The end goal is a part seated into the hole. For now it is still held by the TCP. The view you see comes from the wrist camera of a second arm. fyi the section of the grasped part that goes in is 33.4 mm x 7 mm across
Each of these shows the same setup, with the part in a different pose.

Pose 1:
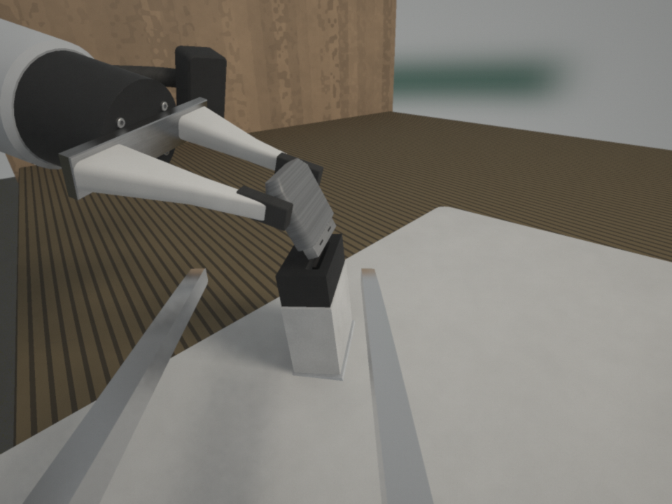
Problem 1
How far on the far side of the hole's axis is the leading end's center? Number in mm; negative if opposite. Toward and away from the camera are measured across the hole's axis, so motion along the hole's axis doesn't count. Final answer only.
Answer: -0.7
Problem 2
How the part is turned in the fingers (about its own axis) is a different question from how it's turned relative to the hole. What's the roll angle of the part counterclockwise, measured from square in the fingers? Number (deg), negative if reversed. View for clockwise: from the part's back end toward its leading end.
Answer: 0.0
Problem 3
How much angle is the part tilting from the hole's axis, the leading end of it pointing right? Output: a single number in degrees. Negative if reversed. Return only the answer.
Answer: 20.5
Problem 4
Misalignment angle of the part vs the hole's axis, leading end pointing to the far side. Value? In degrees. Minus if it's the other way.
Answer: -3.1
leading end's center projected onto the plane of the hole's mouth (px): (324, 254)

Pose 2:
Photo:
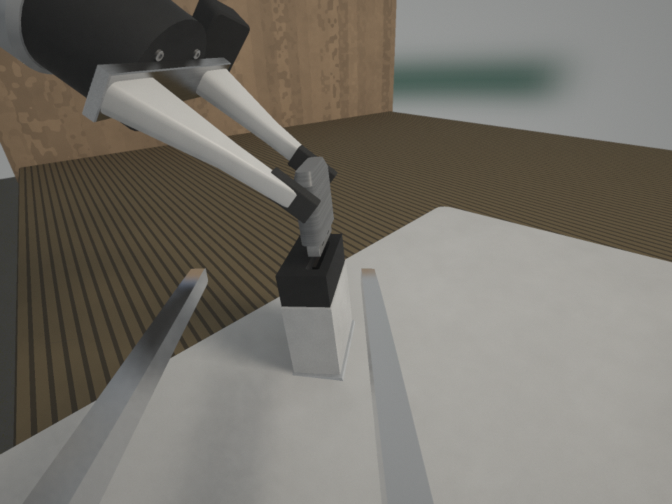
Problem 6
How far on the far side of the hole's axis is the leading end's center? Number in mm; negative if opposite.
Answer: 2.5
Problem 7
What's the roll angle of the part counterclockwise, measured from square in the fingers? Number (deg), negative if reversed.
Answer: 0.0
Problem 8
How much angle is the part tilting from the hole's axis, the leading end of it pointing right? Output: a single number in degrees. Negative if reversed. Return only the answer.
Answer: 0.0
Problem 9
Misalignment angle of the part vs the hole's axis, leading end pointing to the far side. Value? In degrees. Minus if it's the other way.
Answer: 0.0
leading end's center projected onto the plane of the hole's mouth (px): (321, 251)

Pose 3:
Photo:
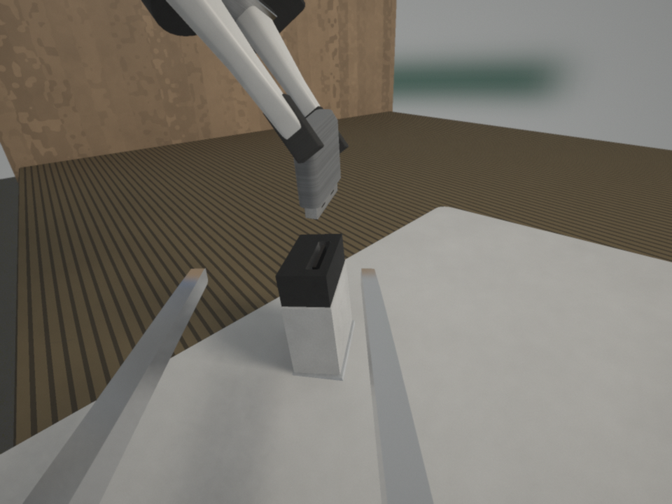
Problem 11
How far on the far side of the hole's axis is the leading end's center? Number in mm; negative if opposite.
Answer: 2.3
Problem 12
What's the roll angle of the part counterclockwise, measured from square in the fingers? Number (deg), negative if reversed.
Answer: -4.3
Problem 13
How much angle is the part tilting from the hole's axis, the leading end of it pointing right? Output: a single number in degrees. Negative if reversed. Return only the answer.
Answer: -1.9
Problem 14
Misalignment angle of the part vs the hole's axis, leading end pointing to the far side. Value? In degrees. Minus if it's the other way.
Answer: 8.9
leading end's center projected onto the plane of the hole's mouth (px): (328, 251)

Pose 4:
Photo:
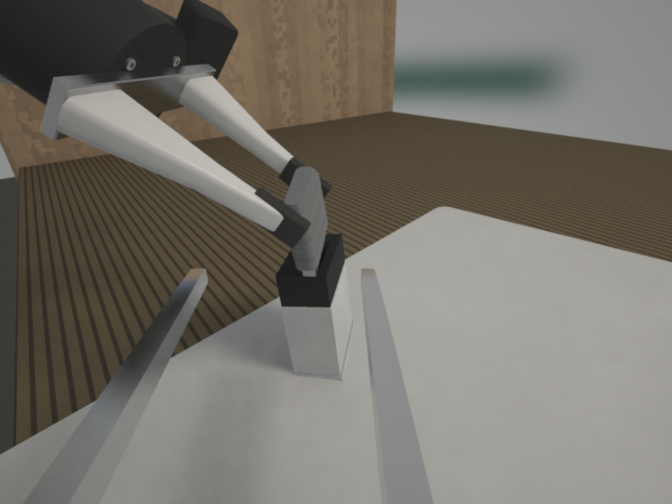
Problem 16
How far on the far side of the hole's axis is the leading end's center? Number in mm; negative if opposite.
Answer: -8.7
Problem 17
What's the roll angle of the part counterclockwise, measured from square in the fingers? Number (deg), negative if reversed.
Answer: 0.2
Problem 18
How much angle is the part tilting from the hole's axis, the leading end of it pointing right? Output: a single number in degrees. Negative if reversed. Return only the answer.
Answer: 3.3
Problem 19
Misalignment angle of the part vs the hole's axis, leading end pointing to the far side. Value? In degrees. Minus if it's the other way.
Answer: 16.9
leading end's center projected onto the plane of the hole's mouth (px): (316, 261)

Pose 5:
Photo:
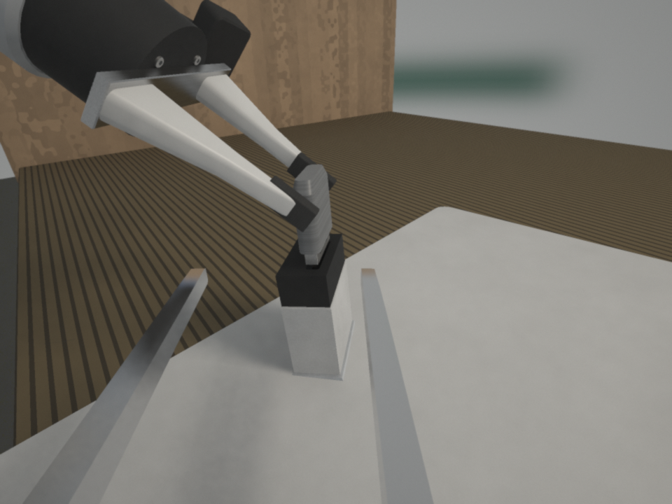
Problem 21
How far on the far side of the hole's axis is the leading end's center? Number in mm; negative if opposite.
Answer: 0.0
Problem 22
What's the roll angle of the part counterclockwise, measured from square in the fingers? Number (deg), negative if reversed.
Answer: 0.0
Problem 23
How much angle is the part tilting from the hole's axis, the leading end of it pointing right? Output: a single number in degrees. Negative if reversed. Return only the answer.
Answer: -1.3
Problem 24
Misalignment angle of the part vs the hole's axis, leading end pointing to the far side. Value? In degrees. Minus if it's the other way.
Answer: -0.1
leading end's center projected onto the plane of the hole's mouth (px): (319, 254)

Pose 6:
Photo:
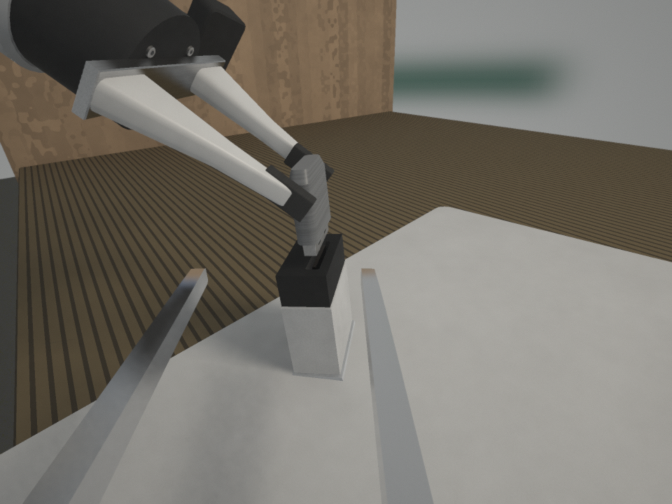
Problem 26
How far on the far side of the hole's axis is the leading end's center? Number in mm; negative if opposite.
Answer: 0.0
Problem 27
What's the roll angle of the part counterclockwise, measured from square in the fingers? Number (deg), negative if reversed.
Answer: 0.0
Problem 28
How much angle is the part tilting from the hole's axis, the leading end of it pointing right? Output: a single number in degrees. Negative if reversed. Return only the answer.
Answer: 0.0
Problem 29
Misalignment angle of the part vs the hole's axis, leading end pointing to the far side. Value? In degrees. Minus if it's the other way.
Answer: 0.0
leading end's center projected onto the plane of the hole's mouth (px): (318, 254)

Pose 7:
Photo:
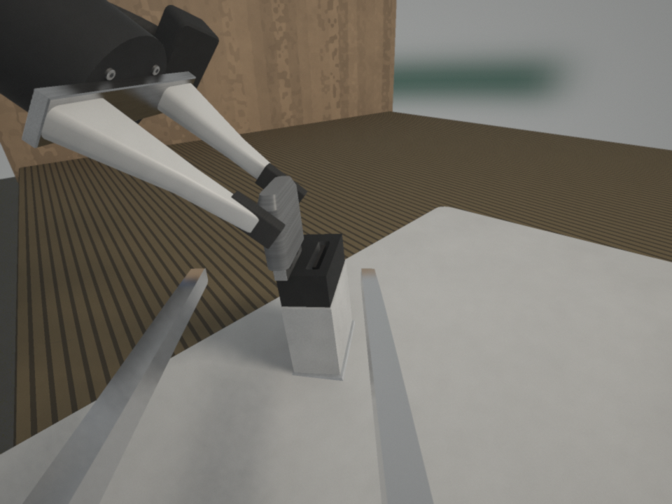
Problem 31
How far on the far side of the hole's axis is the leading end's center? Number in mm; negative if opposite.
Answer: -7.3
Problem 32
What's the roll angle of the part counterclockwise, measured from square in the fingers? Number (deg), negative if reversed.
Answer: 0.0
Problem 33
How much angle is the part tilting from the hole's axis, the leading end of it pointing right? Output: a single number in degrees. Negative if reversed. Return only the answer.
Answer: -0.8
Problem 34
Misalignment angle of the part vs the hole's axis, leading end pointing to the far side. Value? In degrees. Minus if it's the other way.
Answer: 0.5
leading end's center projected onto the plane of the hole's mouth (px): (289, 265)

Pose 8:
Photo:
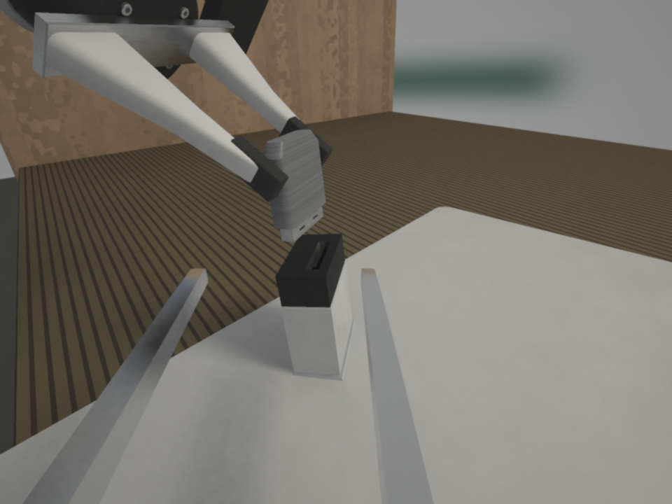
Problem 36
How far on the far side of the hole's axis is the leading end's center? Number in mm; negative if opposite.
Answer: -15.6
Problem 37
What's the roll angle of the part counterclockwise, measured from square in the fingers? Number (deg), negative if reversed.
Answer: 0.0
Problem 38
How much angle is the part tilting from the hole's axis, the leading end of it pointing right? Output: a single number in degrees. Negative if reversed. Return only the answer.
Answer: -0.2
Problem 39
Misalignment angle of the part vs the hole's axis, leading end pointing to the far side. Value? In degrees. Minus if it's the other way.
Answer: -1.0
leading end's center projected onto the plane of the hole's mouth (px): (310, 268)
